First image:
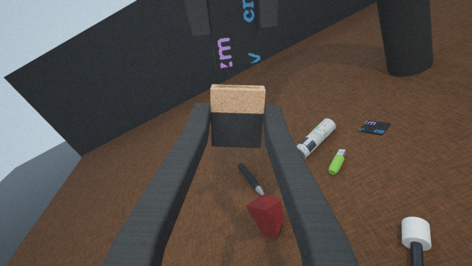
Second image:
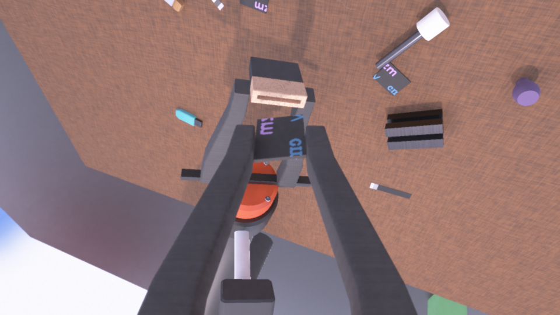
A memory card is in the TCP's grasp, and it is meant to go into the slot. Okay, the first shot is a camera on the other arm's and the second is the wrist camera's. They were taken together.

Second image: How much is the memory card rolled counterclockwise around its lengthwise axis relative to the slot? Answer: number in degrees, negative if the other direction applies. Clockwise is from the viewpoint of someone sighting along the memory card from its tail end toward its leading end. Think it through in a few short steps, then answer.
Across its leading end, its midline runs from x=257, y=120 to x=303, y=115
Matched to the slot, that would run from x=257, y=114 to x=302, y=122
So it's rolled about 19° counterclockwise
Answer: 19
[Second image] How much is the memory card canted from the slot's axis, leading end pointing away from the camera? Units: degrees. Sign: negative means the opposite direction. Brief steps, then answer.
If it were straight, the memory card would be seen about 39° from end-on
It's seen about 34° from end-on
Its tail end leans 39 - 34 = 5° closer to the camera, so its leading end points farther from the camera
Answer: 5
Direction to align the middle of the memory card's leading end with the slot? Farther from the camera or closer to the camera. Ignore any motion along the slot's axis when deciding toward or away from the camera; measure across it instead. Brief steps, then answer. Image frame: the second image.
The second image: leading end at x=280, y=118, slot at x=279, y=99
The first image: leading end at x=238, y=65, slot at x=238, y=87
Let g be the gap along the axis, d the offset away from the second image's camera, and s the offset to the right in the second image
s ≈ -1.3 mm
In the second image it looks 9.6 mm out along the axis: 0.58 g + 0.82 d + 0.01 s = 9.6
In the first image it looks 11.1 mm out along the axis: 0.95 g - 0.29 d + 0.11 s = 11.1
Solving: g = 12.7 mm, d = 2.8 mm
Answer: closer
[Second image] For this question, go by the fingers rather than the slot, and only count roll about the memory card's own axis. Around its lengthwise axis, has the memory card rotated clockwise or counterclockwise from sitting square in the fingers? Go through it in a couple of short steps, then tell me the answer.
Across its leading end, its midline runs from x=257, y=120 to x=303, y=115
Square in the fingers, that would run from x=257, y=118 to x=303, y=118
So it's rolled about 8° counterclockwise
Answer: counterclockwise
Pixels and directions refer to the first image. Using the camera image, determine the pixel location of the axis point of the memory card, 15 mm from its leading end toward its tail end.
x=235, y=34
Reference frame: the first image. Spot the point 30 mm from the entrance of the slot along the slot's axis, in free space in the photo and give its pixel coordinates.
x=239, y=28
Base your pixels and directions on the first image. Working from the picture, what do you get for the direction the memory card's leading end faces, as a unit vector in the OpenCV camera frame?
[0.10, 0.89, 0.44]
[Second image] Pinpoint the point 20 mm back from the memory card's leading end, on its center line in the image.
x=280, y=142
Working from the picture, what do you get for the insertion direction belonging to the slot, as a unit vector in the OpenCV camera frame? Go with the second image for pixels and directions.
[-0.10, -0.72, 0.68]
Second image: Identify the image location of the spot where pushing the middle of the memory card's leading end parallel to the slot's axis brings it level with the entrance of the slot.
x=277, y=104
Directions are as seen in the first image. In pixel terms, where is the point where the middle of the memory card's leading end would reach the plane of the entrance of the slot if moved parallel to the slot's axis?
x=237, y=88
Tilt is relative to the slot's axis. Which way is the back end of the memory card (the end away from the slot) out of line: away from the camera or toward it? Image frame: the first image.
Away from the camera
